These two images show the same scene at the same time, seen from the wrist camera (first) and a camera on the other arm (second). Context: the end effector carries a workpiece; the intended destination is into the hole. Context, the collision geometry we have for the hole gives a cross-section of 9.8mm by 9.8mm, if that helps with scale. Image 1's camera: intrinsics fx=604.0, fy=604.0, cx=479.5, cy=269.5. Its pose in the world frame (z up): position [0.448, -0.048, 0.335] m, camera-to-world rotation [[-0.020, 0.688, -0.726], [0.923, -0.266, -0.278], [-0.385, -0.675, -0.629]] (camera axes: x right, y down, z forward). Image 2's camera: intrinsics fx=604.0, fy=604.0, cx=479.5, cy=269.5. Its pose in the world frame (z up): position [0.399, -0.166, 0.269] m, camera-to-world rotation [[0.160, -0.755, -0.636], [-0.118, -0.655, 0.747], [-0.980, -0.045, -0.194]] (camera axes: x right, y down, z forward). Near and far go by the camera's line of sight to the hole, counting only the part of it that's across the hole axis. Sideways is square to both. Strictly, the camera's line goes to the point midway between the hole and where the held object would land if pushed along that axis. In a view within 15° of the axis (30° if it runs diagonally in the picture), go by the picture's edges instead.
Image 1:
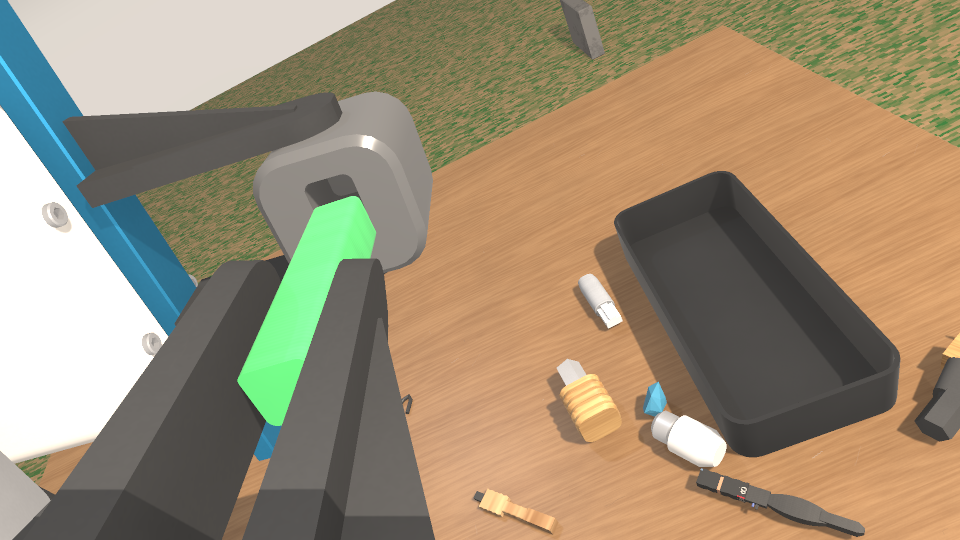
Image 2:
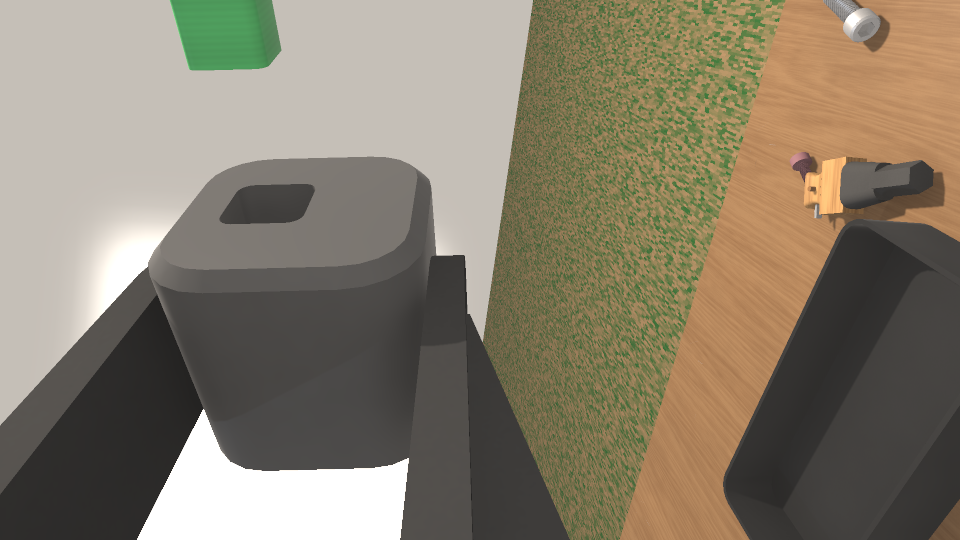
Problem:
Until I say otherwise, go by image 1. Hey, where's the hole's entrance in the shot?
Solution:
x=335, y=201
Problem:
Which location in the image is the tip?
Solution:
x=345, y=223
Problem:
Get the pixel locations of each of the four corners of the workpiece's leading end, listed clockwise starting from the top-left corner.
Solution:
x=310, y=209, x=357, y=194, x=378, y=236, x=333, y=251
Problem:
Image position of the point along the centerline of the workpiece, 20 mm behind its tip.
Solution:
x=322, y=289
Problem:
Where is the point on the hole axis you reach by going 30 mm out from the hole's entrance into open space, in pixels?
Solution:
x=300, y=286
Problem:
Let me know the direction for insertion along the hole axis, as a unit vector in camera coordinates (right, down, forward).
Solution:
[-0.02, -0.53, 0.85]
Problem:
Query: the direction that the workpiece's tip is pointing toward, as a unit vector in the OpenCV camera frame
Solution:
[-0.03, -0.54, 0.84]
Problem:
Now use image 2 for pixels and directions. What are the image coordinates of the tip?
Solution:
x=237, y=58
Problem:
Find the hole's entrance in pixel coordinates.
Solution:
x=269, y=202
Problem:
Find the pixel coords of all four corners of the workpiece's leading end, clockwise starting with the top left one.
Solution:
x=185, y=71, x=210, y=49, x=283, y=47, x=266, y=68
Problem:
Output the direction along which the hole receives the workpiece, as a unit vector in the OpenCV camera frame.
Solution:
[0.02, 0.82, 0.57]
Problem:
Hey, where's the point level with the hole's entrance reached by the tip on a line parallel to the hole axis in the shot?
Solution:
x=267, y=182
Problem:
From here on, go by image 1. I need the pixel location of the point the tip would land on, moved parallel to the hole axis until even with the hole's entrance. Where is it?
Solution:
x=358, y=185
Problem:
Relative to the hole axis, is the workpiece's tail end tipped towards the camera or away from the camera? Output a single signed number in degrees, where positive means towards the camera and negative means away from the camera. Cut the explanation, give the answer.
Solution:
-0.3
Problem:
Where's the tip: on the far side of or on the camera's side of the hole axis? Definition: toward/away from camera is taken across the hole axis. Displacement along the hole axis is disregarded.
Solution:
Camera's side
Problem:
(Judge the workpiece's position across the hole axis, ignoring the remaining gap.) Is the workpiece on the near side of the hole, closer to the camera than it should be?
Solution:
Yes
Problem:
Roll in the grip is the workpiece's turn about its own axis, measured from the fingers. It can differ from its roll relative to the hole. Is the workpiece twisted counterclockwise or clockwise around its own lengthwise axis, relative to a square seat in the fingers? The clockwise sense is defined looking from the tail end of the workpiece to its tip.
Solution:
Counterclockwise
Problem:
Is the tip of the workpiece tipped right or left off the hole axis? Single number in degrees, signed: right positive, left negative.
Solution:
-0.5
